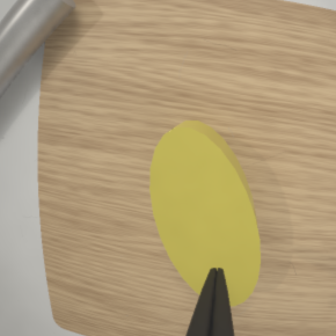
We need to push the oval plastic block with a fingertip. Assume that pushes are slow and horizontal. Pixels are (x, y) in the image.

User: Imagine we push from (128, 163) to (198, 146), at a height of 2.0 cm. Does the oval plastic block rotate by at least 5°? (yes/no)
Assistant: yes
